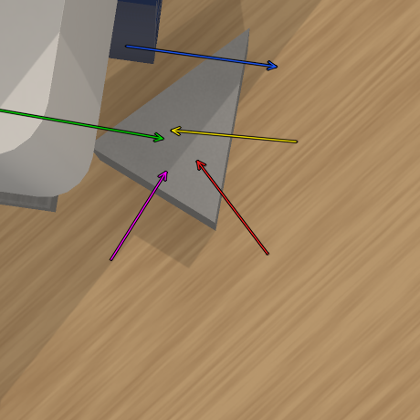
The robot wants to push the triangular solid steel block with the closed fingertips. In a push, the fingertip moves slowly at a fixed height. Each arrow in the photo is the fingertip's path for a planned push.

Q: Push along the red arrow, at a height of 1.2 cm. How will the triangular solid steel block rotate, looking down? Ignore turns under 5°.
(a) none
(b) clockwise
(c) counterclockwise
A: b
